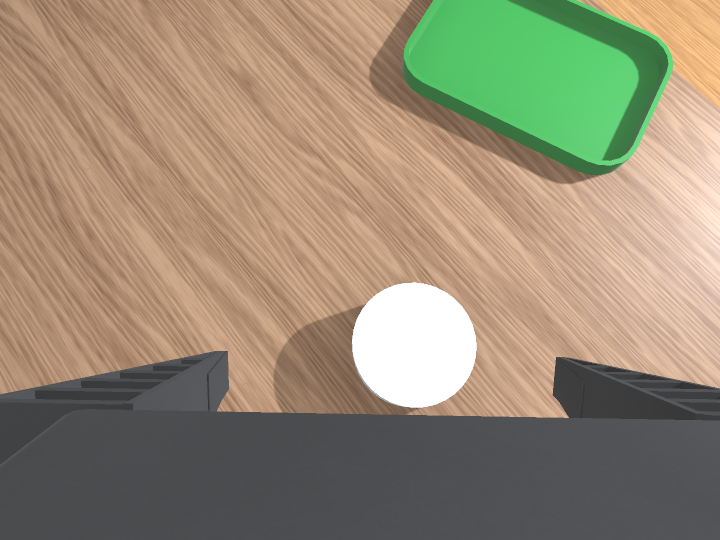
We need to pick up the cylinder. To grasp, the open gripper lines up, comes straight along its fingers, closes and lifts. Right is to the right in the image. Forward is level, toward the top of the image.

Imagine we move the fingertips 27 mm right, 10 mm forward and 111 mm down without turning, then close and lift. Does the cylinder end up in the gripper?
Yes

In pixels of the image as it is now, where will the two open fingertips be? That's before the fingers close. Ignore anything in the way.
(335, 364) and (520, 367)

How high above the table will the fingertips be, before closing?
12 mm

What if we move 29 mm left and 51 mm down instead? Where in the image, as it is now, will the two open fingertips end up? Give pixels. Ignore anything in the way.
(188, 378) and (431, 383)

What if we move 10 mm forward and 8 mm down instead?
(237, 338) and (540, 344)

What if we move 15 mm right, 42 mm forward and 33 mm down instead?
(295, 264) and (547, 269)
